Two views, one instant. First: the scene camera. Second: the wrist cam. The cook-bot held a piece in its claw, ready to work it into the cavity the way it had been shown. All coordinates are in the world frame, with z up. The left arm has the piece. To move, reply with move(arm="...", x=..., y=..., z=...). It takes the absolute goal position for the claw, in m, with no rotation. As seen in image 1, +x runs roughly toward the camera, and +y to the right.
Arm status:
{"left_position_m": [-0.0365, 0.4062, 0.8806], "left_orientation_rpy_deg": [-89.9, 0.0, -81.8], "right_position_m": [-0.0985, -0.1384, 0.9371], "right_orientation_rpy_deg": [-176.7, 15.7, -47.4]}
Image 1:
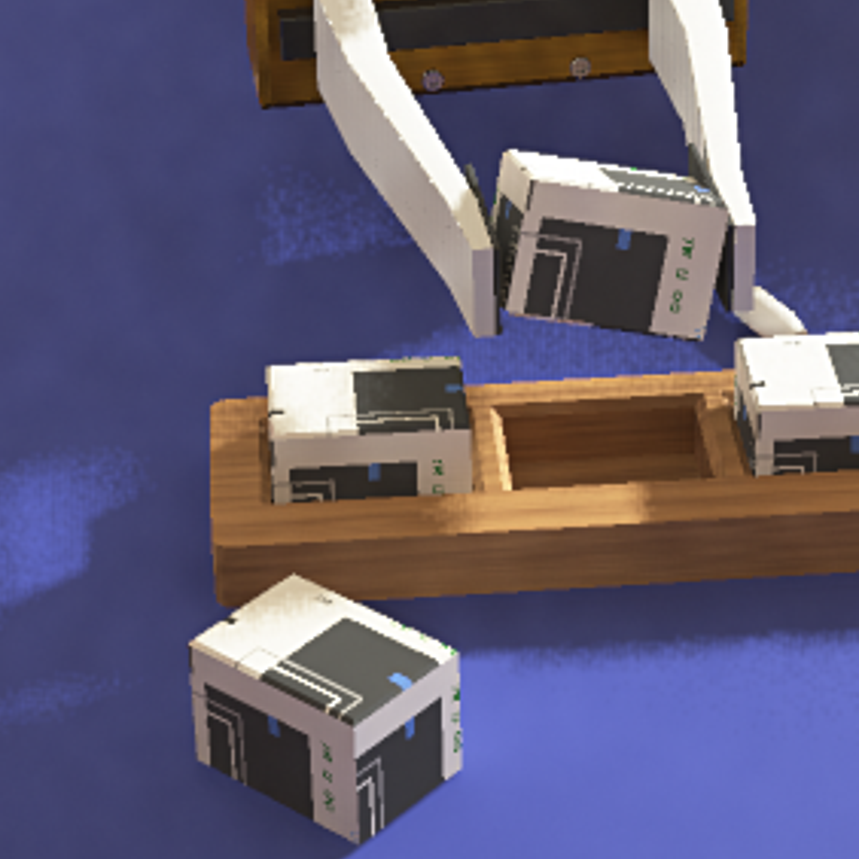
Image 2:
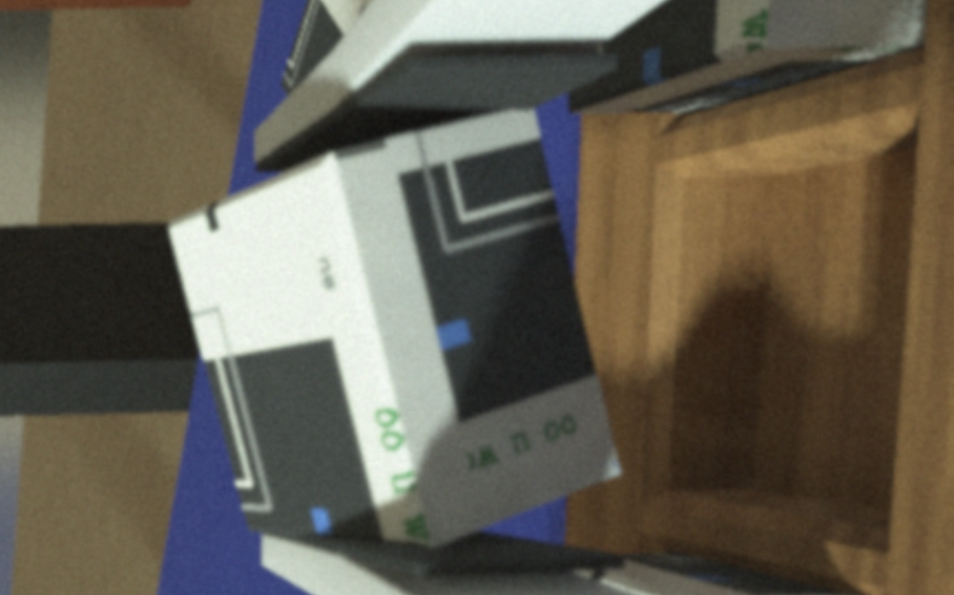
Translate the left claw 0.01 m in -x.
move(arm="left", x=-0.0465, y=0.4062, z=0.8806)
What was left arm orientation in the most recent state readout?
[-89.9, 0.0, -81.8]
